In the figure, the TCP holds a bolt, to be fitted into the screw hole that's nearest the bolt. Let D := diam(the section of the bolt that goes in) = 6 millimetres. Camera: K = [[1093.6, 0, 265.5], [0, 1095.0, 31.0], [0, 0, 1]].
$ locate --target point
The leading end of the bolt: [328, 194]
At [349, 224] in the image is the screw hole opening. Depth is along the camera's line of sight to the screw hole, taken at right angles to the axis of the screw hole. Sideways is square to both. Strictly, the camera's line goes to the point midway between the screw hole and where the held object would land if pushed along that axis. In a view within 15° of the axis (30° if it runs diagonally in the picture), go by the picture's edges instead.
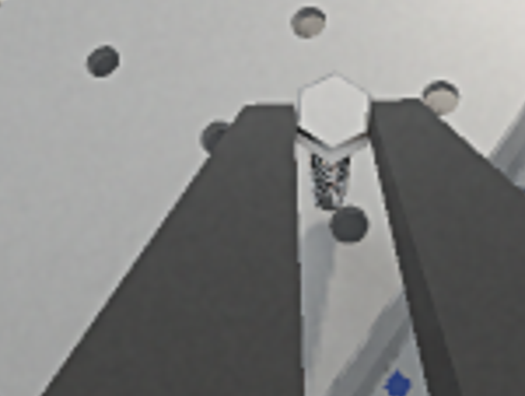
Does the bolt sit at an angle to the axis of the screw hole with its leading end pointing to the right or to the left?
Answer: left

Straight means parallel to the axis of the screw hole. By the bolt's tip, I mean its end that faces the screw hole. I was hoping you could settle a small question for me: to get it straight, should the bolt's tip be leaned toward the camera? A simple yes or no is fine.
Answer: Yes

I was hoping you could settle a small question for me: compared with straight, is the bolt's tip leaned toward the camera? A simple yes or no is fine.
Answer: No

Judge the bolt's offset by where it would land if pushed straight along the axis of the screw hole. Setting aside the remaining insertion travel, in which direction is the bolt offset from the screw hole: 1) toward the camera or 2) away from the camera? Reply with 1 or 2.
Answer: 2

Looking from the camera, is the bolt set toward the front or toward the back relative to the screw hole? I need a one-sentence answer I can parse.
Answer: It is set toward the back.

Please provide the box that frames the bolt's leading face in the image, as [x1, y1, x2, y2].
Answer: [310, 176, 345, 211]

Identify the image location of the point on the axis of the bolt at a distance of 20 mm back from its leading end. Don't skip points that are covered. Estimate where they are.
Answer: [330, 161]

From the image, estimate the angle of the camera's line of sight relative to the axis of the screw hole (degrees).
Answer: 20

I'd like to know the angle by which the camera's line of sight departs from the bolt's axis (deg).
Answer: 13

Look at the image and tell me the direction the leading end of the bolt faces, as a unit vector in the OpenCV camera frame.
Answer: [0.04, 0.37, 0.93]

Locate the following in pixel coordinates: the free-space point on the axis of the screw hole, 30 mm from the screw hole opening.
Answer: [320, 156]

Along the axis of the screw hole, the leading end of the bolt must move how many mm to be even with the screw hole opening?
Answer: 4.8 mm

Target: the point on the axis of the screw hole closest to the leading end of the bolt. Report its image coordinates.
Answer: [345, 215]

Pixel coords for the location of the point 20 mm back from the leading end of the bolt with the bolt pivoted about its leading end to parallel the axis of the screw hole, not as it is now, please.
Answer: [307, 147]
